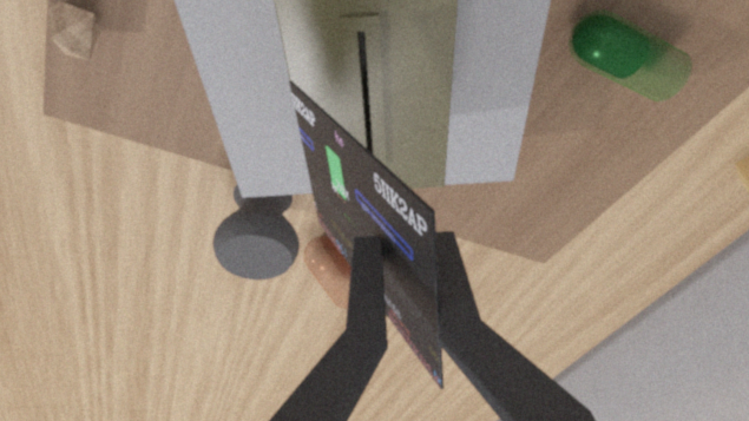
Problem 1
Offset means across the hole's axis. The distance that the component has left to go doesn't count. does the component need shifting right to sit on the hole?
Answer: yes

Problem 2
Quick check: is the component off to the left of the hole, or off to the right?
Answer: It's off to the left.

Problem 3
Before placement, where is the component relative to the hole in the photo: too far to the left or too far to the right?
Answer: It's too far to the left.

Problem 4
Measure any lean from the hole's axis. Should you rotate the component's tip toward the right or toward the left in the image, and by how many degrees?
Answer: Toward the right, 22°

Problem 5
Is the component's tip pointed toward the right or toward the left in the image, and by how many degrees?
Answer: Toward the left, 22°

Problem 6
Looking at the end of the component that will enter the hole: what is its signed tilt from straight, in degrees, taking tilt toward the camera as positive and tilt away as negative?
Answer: -17°

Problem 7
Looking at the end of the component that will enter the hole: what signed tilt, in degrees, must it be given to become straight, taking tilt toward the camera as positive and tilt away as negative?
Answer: 17°

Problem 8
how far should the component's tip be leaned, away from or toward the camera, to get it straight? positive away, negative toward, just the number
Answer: -17°

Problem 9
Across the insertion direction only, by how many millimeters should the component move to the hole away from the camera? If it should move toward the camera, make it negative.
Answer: -3.7 mm

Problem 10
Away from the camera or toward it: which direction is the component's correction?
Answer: Toward the camera.

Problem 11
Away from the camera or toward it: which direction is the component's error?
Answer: Away from the camera.
